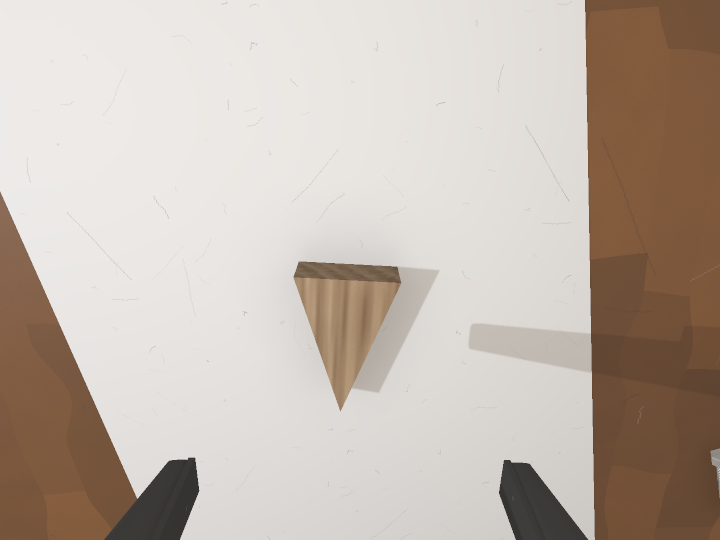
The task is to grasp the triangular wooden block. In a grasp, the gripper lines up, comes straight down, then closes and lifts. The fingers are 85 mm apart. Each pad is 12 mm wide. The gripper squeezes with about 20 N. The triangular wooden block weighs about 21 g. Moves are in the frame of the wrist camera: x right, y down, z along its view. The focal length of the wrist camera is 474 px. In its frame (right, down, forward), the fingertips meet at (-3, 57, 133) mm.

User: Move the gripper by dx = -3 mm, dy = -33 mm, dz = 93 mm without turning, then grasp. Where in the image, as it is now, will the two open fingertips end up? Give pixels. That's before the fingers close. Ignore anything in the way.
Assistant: (259, 320) and (437, 322)

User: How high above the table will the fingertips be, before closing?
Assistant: 11 mm

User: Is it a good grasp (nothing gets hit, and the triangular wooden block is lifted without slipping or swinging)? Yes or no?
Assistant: Yes

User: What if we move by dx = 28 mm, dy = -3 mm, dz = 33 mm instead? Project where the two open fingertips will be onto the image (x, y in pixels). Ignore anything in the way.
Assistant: (311, 422) and (553, 425)

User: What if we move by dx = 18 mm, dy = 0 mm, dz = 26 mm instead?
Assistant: (279, 440) and (532, 442)

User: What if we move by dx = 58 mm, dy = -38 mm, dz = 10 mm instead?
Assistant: (403, 332) and (683, 336)

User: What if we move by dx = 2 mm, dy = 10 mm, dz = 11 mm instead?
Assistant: (216, 491) and (496, 493)

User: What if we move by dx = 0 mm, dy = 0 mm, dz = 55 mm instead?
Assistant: (246, 413) and (460, 416)

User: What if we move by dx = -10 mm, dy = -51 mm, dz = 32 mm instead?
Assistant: (200, 285) and (444, 289)
